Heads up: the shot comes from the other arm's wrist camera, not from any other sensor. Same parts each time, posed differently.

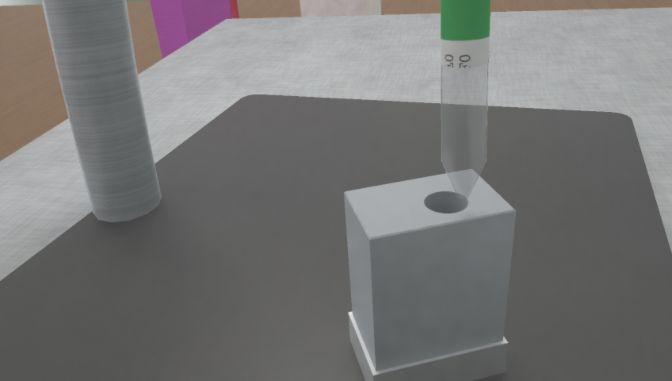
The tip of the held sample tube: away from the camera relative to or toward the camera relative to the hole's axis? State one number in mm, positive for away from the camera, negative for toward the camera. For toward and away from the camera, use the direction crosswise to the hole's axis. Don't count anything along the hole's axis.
-6.0
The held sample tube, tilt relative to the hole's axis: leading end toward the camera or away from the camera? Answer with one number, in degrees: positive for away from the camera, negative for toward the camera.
-5.5
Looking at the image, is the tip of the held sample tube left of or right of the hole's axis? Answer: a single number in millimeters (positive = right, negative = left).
+6.4
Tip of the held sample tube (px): [463, 196]
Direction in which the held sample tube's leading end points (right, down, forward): [0.08, 0.92, 0.39]

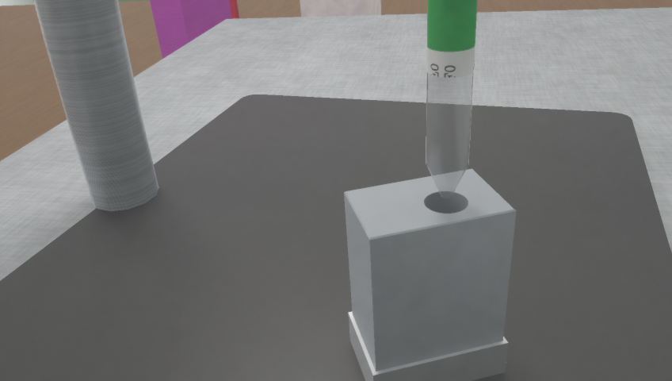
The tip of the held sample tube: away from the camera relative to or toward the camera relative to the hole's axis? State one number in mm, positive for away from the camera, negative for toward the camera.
0.0
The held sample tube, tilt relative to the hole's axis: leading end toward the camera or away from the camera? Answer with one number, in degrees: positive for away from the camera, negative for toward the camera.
0.0
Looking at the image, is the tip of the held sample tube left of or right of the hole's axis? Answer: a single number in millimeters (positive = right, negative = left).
0.0
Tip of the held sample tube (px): [446, 195]
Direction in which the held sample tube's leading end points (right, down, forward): [0.07, 0.87, 0.48]
